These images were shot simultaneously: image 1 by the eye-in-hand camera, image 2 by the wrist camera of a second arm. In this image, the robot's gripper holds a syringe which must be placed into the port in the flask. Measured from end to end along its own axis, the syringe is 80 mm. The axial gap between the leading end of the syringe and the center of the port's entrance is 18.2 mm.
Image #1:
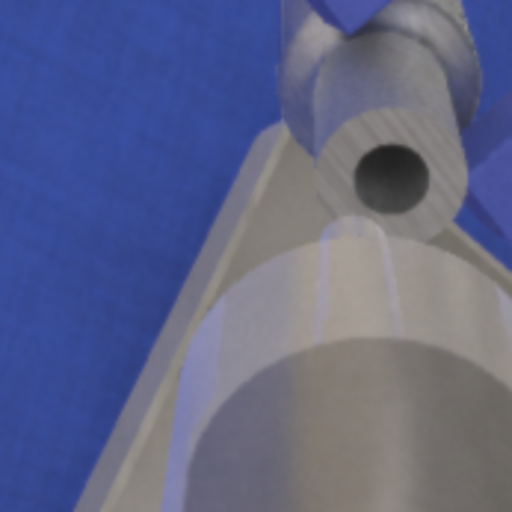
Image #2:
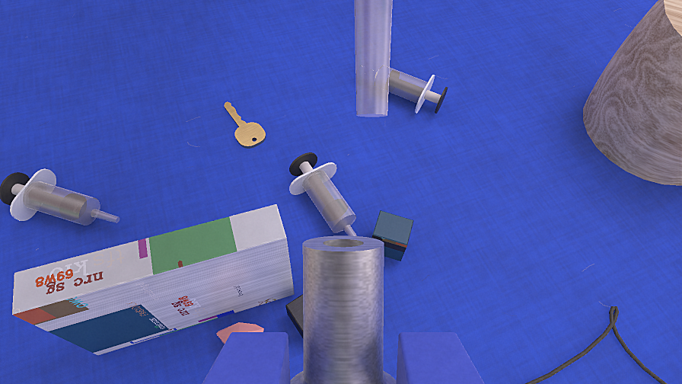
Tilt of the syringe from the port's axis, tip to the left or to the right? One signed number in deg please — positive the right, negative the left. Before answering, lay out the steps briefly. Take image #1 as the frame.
Tip at x=353, y=246
30 mm back along its center line: x=370, y=492
If it were straight, that would be at x=369, y=497
The difference has a component of 0.8 px to the right
At about 20.6 px/mm, that's 0.8 / 20.6 = 0.0 mm
Its tail end leans asin(0.0 / 30) = 0° that way
So: 0

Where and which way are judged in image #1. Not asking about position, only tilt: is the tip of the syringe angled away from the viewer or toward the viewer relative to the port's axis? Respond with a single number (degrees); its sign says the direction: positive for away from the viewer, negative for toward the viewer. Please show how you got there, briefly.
Tip at x=353, y=246
30 mm back along its center line: x=370, y=492
If it were straight, that would be at x=369, y=497
The difference has a component of 5.1 px toward the viewer
At about 17.62 px/mm, that's 5.1 / 17.62 = 0.3 mm
Its tail end leans asin(0.3 / 30) = 1° that way, so its tip points away from the viewer
So: 1

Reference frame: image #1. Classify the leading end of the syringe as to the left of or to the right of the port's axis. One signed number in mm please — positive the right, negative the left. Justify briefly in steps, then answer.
Tip at x=353, y=246, port at x=391, y=179
Gap along the axis ≈ 18.2 mm
Pushed straight in, it lands at x=347, y=148
Its miss has a component of 41.2 px to the left
Scale that way ≈ 13.26 px/mm
Offset = 41.2 / 13.26 = 3.1 mm
So: -3.1

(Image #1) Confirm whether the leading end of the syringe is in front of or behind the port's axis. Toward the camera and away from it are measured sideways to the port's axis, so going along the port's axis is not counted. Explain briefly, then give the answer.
Image #1: tip at x=353, y=246, port at x=391, y=179
Image #2: tip at x=371, y=115, port at x=343, y=242
Let g be the gap along the axis, d the offset away from image #1's camera, and s the offset to the right in image #1
s ≈ -3.1 mm
In image #1 it looks 4.0 mm out along the axis: 0.37 g + 0.93 d + 0.03 s = 4.0
In image #2 it looks 18.1 mm out along the axis: 0.98 g + 0.1 d - 0.16 s = 18.1
Solving: g = 18.3 mm, d = -2.9 mm
So: in front
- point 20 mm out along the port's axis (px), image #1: x=406, y=293
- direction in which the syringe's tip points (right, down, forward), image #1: [-0.08, -0.36, 0.93]
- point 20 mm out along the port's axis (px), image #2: x=343, y=101
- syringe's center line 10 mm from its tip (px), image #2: x=372, y=44
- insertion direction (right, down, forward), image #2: [0.00, 1.00, 0.07]
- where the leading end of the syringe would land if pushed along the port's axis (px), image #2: x=371, y=241

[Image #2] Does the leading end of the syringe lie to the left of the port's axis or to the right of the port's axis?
right

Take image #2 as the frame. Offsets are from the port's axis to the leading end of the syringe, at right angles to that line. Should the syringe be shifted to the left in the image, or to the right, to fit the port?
It should be shifted to the left.

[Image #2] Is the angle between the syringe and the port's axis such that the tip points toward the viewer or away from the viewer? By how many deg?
0 deg
